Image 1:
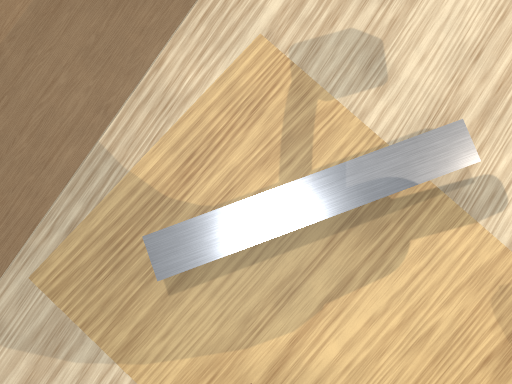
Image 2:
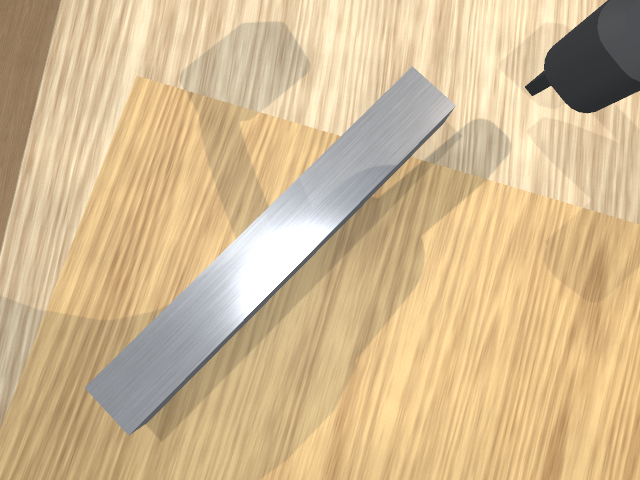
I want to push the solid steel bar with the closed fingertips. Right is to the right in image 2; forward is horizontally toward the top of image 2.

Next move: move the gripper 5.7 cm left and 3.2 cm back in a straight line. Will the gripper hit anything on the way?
No.
